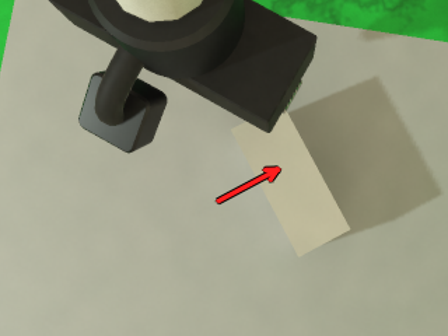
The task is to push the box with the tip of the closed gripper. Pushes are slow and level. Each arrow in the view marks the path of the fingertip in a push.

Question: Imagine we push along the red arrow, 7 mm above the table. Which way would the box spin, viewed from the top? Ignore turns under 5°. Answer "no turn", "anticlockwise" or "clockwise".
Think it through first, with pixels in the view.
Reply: The push goes from [218, 200] to [277, 169].
In the view, it goes mostly right.
The center of mass is at [289, 181].
The push's line passes above the center of mass.
Pushing right, above the center of mass, turns it clockwise.
Answer: clockwise
